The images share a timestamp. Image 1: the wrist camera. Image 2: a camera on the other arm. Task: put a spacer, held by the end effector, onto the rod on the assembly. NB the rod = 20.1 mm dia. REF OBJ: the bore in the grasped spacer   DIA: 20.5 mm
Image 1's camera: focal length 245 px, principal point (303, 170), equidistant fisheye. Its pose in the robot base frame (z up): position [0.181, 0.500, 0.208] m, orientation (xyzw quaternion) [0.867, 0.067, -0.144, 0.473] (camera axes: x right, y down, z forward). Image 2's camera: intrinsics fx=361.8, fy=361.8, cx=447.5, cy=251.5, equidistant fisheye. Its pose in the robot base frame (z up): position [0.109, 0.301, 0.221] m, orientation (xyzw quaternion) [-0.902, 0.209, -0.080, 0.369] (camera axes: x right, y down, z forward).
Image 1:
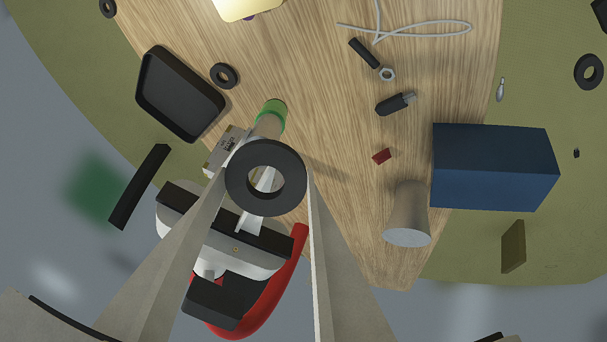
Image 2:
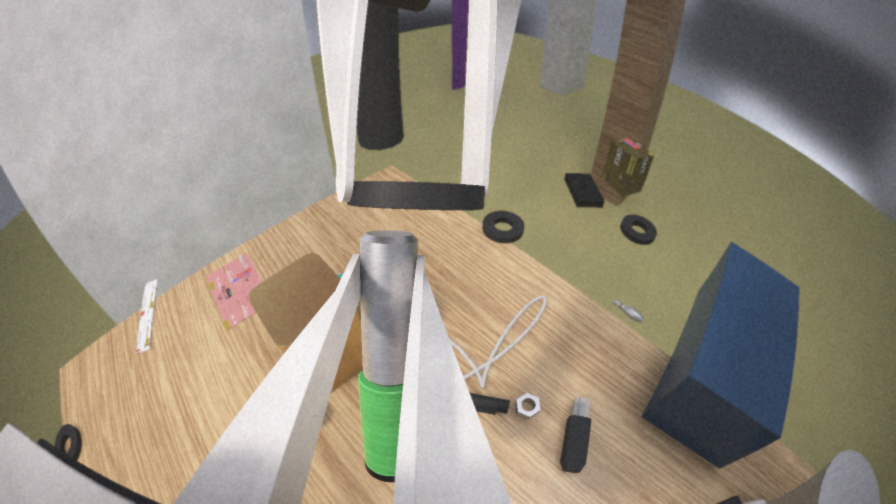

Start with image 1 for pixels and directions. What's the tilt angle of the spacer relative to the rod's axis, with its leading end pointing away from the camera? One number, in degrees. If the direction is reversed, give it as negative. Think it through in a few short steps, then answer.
Leading end at (266, 176)
10 mm back along its center line: (264, 186)
If it were straight, that would be at (264, 186)
The difference has a component of 0.3 px nearer to the camera
At about 1.66 px/mm, that's 0.3 / 1.66 = 0.2 mm
Its tail end leans asin(0.2 / 10) = 1° that way, so its leading end points further from the camera
So: +1
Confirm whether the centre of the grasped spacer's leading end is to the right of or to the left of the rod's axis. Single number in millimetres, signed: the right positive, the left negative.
+7.8
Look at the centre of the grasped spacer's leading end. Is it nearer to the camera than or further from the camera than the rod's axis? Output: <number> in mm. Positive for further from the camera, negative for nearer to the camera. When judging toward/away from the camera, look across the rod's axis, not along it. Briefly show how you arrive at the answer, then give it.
Image 1: leading end at (266, 176), rod at (258, 153)
Image 2: leading end at (415, 205), rod at (389, 233)
Let g be the gap along the axis, d the offset away from image 1's camera, and s the offset to the right in image 1
s ≈ 7.8 mm
In image 1 it looks 10.4 mm out along the axis: 0.42 g + 0.9 d - 0.06 s = 10.4
In image 2 it looks 9.0 mm out along the axis: 0.99 g - 0.14 d + 0.01 s = 9.0
Solving: g = 10.1 mm, d = 7.4 mm
So: +7.4
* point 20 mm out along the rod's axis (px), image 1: (253, 169)
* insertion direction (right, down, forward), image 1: [-0.02, -0.46, 0.89]
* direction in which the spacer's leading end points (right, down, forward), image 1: [-0.02, -0.45, 0.89]
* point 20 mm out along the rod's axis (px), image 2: (391, 174)
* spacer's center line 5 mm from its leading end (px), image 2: (416, 190)
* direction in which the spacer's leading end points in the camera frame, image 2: [-0.04, 0.98, 0.17]
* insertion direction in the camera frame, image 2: [-0.05, 0.98, 0.18]
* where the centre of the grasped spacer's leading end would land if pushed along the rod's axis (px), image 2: (414, 236)
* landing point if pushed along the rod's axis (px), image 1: (268, 168)
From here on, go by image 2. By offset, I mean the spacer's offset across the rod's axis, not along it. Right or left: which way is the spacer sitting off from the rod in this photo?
right
